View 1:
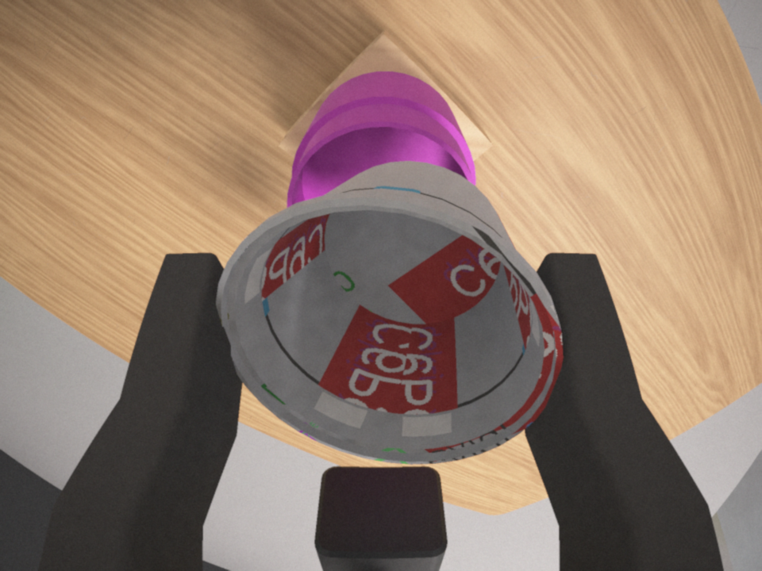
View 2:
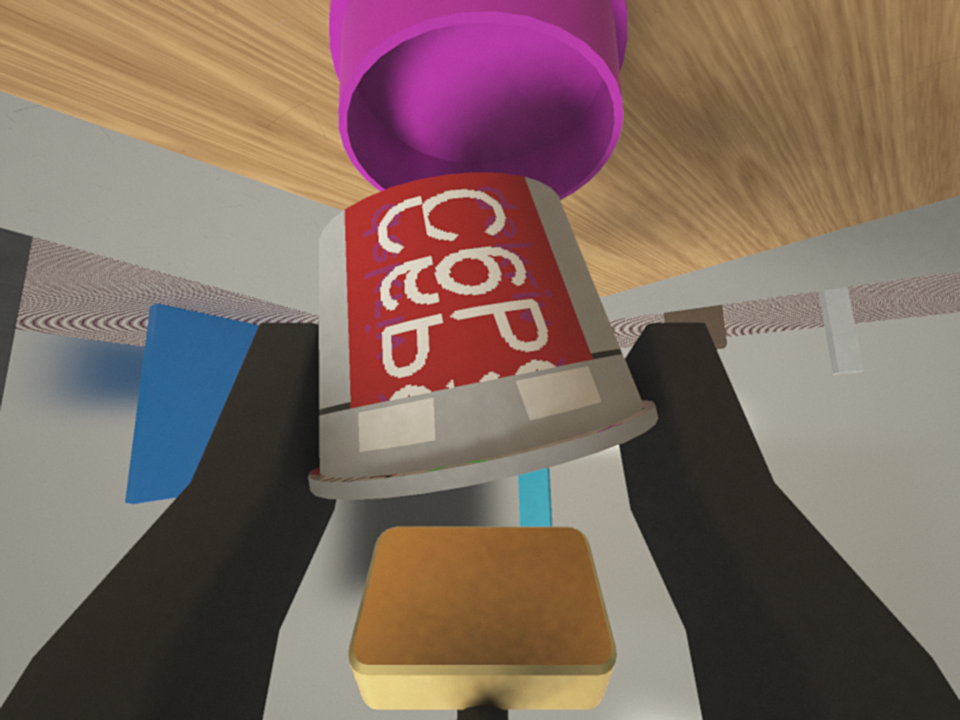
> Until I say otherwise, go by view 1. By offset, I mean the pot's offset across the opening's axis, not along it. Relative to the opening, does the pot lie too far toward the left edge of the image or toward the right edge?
It lies too far toward the right edge.
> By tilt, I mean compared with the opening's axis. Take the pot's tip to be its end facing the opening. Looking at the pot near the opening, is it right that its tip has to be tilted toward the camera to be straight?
Yes
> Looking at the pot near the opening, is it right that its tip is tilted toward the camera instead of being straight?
No
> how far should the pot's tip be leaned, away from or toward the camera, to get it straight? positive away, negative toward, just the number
-6°
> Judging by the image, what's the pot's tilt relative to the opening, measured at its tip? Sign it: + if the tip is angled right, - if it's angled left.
10°
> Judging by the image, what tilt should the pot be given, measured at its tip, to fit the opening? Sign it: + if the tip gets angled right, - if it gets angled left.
-10°
